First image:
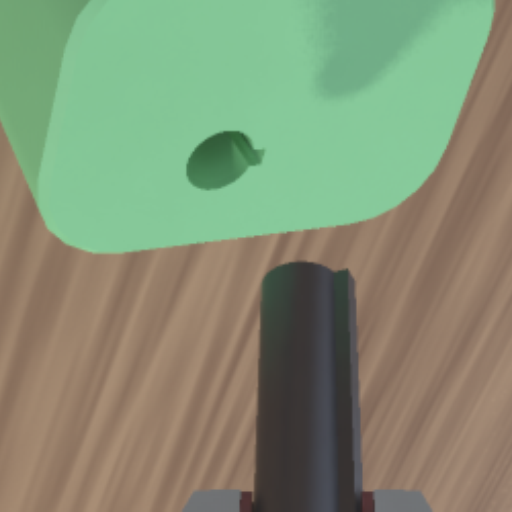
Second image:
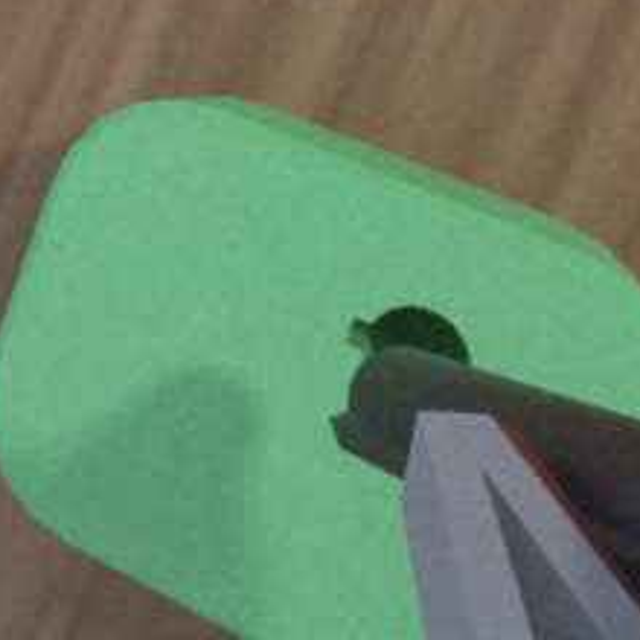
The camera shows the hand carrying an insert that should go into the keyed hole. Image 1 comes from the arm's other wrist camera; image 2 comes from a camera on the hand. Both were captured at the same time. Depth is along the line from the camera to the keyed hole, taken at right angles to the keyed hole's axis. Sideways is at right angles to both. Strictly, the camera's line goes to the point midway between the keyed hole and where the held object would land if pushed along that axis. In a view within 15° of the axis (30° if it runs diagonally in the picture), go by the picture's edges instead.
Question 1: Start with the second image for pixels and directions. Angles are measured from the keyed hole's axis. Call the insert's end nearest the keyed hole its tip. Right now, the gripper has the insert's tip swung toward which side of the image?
Left

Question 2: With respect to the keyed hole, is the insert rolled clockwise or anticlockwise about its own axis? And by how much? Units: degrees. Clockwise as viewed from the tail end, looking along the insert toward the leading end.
Anticlockwise, 39°

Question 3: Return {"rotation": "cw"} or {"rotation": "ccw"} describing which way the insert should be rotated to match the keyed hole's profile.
{"rotation": "cw"}

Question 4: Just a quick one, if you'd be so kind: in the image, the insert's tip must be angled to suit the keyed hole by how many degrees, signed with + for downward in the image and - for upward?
-2°

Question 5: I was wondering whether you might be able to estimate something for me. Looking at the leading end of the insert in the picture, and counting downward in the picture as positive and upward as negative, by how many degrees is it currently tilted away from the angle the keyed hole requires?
+2°
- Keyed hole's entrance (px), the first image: (220, 160)
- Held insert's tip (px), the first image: (301, 287)
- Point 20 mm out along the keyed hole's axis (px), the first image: (298, 284)
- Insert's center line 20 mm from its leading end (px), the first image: (300, 475)
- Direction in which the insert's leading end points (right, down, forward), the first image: [0.00, -0.61, 0.79]
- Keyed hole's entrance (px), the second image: (415, 359)
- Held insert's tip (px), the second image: (403, 407)
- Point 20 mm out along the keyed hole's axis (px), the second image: (405, 406)
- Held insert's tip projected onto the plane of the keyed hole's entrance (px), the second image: (414, 358)
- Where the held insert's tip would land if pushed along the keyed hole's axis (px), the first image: (221, 160)
